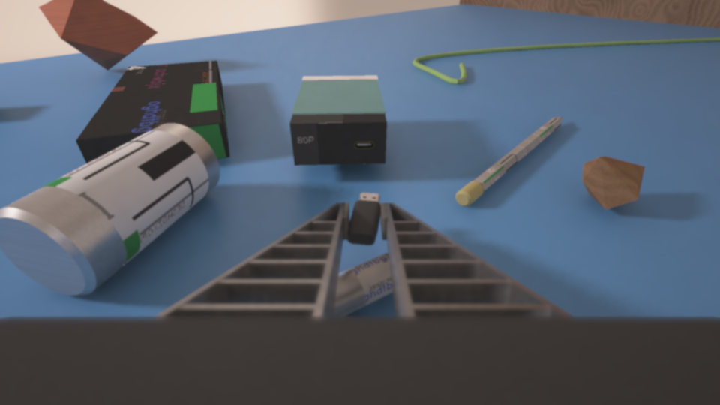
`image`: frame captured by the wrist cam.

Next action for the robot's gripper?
Swing the gripped USB plug's tail end 10.4 degrees right, pivoting on its tip. Shift the gripped USB plug 3.1 mm toward the camera. Then slide it straight in.
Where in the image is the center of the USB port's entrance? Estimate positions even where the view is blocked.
(364, 145)
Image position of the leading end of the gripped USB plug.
(370, 195)
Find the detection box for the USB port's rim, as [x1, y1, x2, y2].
[355, 142, 373, 148]
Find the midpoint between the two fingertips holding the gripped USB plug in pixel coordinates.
(365, 212)
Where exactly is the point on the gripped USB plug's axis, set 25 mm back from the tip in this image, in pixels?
(361, 236)
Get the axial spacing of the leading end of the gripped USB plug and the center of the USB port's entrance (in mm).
40.5 mm
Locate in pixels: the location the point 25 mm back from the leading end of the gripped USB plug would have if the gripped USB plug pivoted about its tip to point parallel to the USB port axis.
(374, 234)
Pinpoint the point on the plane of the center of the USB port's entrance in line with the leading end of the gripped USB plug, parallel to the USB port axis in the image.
(365, 151)
